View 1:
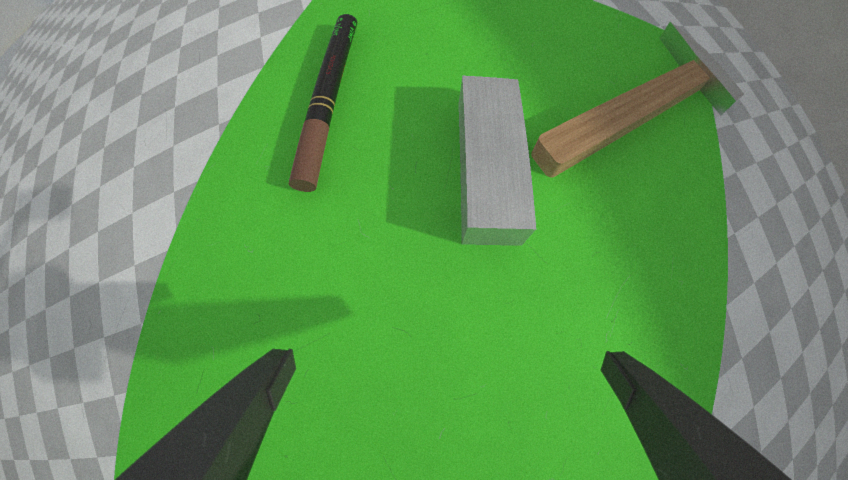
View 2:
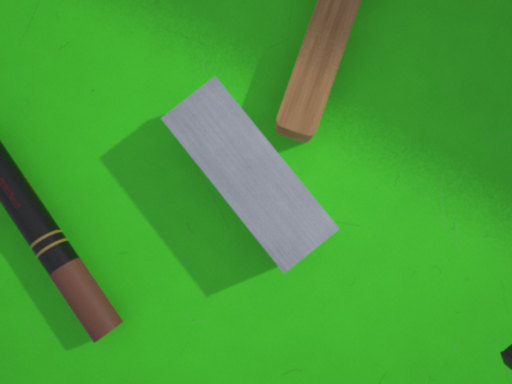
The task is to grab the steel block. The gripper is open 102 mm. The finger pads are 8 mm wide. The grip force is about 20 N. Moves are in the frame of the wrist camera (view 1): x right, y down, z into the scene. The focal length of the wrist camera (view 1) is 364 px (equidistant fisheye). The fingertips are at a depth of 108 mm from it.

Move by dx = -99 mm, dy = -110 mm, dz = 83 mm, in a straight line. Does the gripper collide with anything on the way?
No.

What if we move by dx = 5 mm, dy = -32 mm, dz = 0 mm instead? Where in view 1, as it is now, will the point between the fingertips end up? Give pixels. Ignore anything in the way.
(473, 265)

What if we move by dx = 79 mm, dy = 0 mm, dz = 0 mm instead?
(665, 348)
